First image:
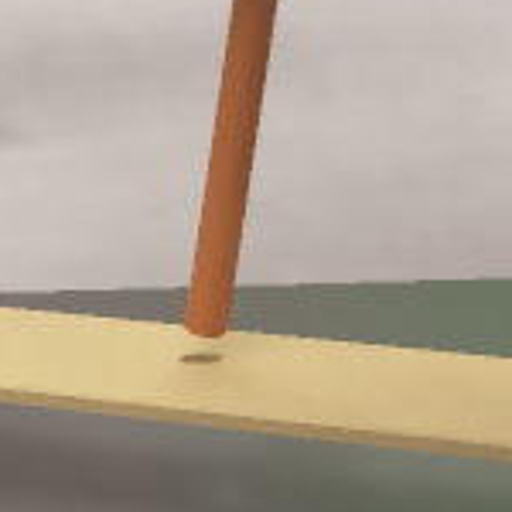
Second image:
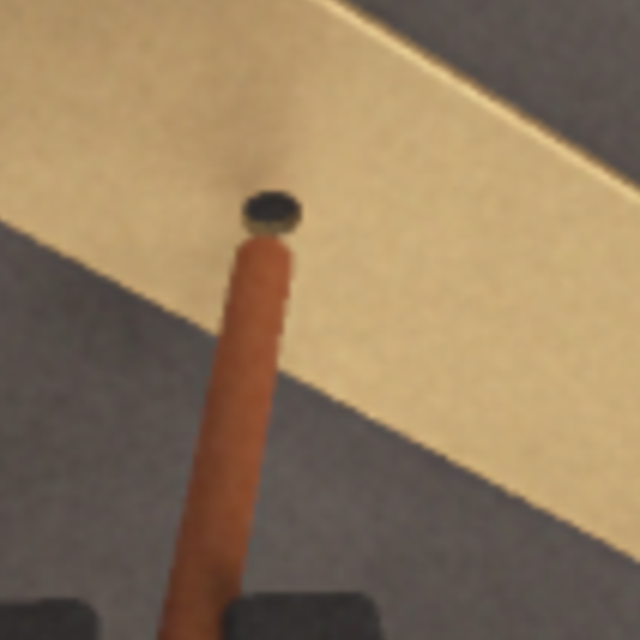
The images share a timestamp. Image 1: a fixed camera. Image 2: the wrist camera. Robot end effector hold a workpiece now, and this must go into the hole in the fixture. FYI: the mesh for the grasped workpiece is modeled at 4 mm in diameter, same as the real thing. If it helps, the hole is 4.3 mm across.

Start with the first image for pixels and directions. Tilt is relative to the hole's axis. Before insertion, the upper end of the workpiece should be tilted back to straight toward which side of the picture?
Left

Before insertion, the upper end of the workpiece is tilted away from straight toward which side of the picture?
Right

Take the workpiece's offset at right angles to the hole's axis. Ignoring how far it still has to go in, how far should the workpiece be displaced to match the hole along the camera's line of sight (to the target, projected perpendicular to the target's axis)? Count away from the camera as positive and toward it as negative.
-2 mm

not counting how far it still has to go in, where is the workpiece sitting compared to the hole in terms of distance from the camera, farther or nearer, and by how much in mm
farther, 2 mm

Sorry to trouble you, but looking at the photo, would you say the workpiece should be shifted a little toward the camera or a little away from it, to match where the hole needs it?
toward

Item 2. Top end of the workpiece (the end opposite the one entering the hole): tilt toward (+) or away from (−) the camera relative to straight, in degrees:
6°

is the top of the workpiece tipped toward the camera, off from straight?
yes

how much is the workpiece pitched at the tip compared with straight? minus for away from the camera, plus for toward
-6°
